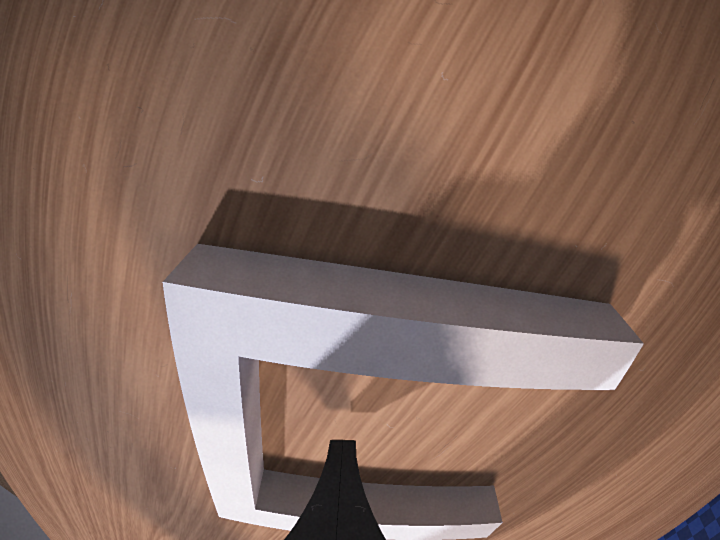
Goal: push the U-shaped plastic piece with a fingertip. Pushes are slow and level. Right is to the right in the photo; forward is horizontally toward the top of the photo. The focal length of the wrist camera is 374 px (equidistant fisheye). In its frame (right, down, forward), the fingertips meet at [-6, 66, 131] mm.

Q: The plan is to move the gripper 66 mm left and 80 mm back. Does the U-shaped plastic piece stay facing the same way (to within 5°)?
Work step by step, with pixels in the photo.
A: The push goes from [343, 443] to [230, 512].
In the photo, it goes mostly left.
The center of mass is at [344, 444].
The push's line passes through the center of mass.
Pushing left, through the center of mass, slides it with almost no turn.
Answer: Yes

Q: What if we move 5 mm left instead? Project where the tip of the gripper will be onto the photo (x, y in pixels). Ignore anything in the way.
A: [331, 443]
